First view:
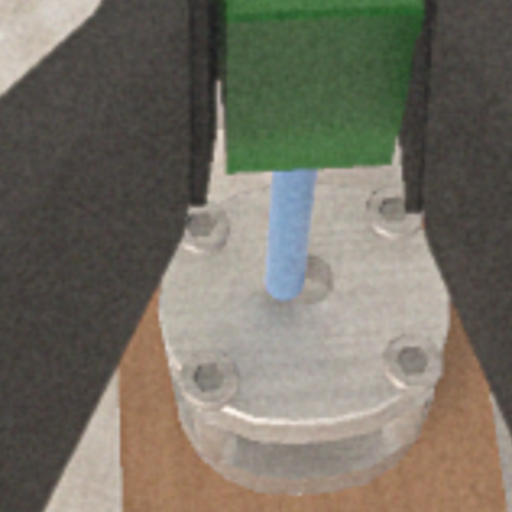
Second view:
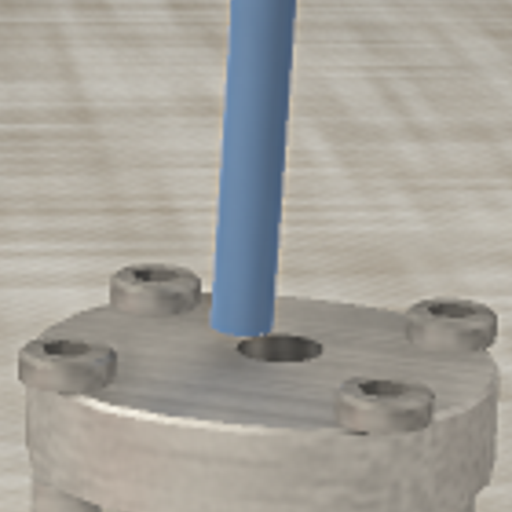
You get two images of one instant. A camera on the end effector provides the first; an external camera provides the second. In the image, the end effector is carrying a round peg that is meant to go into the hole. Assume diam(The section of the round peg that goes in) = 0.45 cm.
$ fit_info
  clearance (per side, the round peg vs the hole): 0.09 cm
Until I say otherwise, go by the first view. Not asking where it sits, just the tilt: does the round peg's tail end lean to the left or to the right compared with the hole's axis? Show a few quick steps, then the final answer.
Tip at [284, 281]
50 mm back along its center line: [305, 63]
If it were straight, that would be at [280, 62]
The difference has a component of 25.3 px to the right
At about 11.4 px/mm, that's 25.3 / 11.4 = 2.2 mm
Its tail end leans asin(2.2 / 50) = 3° that way, so its tip points to the left
So: right
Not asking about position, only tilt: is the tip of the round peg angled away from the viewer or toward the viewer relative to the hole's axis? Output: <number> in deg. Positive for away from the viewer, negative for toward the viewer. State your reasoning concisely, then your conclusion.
Tip at [284, 281]
50 mm back along its center line: [305, 63]
If it were straight, that would be at [280, 62]
The difference has a component of 1.3 px toward the viewer
At about 9.85 px/mm, that's 1.3 / 9.85 = 0.1 mm
Its tail end leans asin(0.1 / 50) = 0° that way
So: 0
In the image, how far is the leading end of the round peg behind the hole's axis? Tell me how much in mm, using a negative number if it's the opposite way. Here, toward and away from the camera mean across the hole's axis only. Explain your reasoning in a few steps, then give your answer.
The first view: tip at [284, 281], hole at [307, 279]
The second view: tip at [241, 325], hole at [280, 348]
Let g be the gap along the axis, d the offset away from the first view's camera, and s the offset to the right in the first view
s ≈ -2.7 mm
In the first view it looks -0.3 mm out along the axis: 0.38 g + 0.92 d + 0.02 s = -0.3
In the second view it looks 1.5 mm out along the axis: 0.95 g + 0.29 d - 0.11 s = 1.5
Solving: g = 1.5 mm, d = -0.9 mm
So: -0.9
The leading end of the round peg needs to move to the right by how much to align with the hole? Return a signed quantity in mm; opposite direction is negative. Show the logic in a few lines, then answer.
Tip at [284, 281], hole at [307, 279]
Gap along the axis ≈ 1.6 mm
Pushed straight in, it lands at [284, 286]
Its miss has a component of 23.0 px to the left
Scale that way ≈ 8.64 px/mm
Offset = 23.0 / 8.64 = 2.7 mm
So: 2.7
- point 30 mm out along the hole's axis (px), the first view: [308, 163]
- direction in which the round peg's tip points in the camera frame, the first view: [-0.04, 0.50, 0.87]
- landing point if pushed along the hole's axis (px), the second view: [241, 346]
